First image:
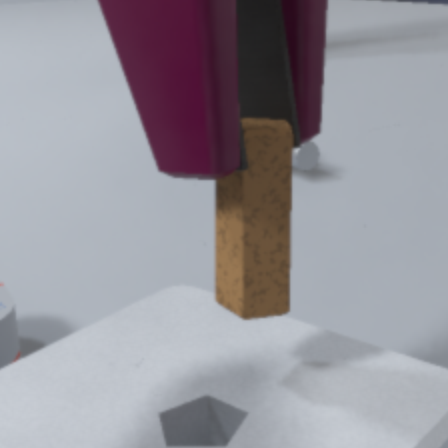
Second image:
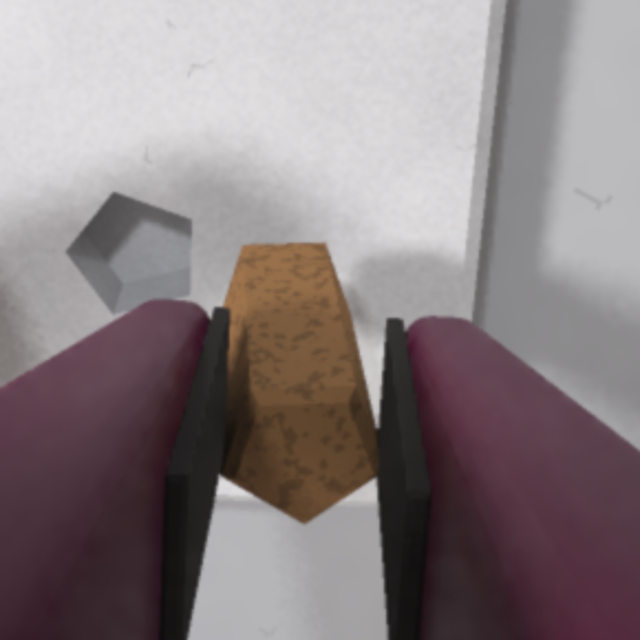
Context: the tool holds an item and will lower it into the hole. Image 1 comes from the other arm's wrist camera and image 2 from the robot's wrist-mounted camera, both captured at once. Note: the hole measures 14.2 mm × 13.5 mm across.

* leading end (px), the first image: [255, 306]
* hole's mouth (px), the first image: [201, 421]
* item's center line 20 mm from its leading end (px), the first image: [256, 190]
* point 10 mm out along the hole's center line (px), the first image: [197, 362]
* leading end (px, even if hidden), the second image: [284, 291]
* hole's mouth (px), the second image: [134, 255]
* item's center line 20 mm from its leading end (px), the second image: [296, 389]
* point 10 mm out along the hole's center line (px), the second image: [123, 291]
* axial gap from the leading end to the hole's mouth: 12 mm
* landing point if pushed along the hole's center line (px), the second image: [285, 247]
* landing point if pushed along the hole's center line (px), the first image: [258, 372]

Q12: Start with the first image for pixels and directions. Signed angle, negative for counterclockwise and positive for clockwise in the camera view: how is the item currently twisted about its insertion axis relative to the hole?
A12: -21.5°

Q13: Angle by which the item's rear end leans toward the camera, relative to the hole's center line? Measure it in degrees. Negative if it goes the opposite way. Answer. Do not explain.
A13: -1.9

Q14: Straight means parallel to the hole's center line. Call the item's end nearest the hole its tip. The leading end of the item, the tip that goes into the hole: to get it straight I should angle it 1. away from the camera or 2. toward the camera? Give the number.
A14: 1

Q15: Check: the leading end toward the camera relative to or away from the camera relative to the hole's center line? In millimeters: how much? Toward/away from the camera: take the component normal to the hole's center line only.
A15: 13 mm away

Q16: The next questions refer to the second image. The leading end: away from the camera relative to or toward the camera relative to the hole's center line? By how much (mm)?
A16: 4 mm toward
